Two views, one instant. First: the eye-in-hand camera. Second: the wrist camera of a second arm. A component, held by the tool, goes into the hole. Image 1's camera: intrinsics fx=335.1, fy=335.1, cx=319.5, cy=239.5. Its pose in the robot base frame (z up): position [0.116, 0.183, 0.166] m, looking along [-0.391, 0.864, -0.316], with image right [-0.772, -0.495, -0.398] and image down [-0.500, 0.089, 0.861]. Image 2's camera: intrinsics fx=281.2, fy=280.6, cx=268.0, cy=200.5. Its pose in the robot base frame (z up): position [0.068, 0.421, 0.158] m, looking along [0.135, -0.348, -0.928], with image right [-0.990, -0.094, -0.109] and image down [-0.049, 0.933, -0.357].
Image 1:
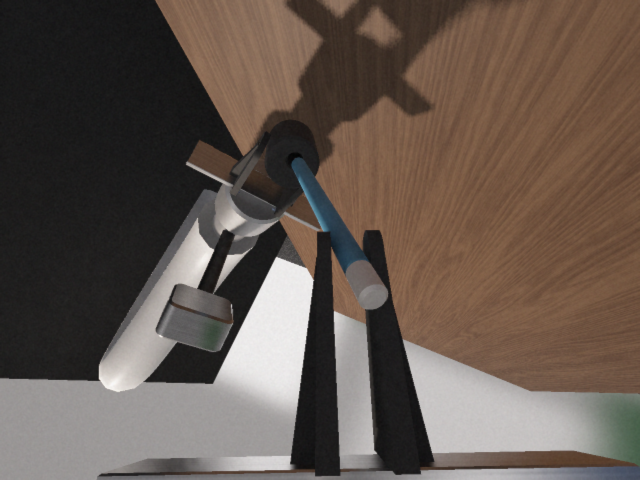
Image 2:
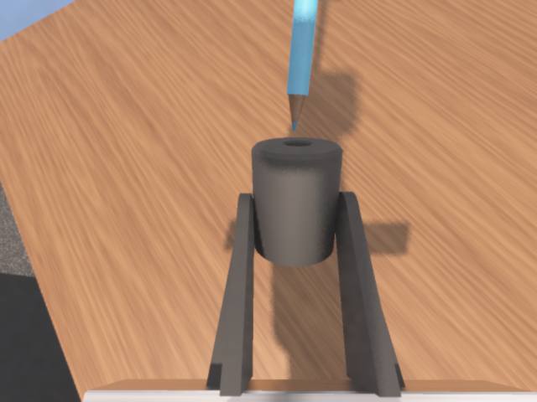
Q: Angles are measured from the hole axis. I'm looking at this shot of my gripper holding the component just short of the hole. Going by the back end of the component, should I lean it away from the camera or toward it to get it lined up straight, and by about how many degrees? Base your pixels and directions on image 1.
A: Away from the camera, 3°

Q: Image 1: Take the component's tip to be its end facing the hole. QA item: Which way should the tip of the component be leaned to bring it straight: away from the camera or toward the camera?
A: The tip should be leaned 3° toward the camera.
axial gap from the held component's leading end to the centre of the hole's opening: 4 mm
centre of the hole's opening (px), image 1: [295, 160]
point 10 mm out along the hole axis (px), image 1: [295, 166]
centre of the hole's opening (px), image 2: [297, 143]
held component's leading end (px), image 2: [293, 131]

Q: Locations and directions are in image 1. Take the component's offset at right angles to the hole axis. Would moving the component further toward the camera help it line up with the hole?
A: No

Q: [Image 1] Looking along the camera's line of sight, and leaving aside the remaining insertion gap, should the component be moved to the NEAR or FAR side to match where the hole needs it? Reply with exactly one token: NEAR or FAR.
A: FAR
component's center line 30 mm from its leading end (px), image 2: [302, 43]
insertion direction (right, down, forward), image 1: [-0.08, -0.53, 0.84]
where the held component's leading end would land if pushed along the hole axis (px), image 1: [295, 156]
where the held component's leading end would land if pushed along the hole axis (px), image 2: [293, 141]
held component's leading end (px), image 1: [295, 158]
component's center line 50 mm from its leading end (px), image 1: [311, 186]

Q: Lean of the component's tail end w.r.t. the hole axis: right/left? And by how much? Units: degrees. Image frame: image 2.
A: right, 4°

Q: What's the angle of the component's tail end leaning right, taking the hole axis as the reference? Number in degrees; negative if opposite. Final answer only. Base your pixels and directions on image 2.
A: 4
